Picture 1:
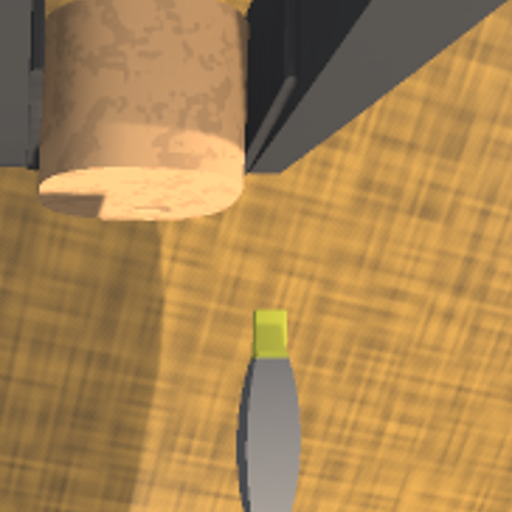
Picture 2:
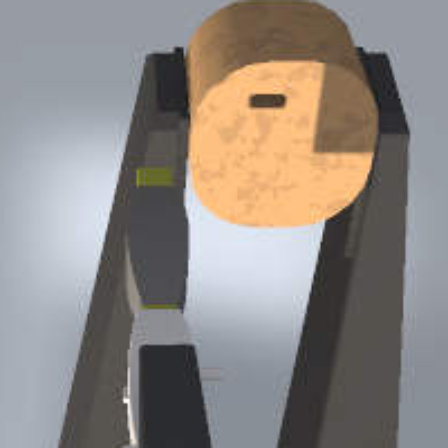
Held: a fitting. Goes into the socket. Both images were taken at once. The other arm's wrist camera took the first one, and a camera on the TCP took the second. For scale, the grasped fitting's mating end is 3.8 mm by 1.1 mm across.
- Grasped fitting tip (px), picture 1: [269, 310]
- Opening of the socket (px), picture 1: [152, 210]
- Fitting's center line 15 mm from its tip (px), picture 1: [267, 441]
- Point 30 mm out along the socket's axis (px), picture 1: [145, 468]
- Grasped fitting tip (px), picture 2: [154, 172]
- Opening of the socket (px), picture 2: [268, 101]
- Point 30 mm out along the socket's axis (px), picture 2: [301, 252]
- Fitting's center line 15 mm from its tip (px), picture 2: [157, 251]
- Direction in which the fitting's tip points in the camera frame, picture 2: [0.01, -0.68, 0.73]
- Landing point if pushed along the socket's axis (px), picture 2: [150, 119]
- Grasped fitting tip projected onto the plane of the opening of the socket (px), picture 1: [273, 208]
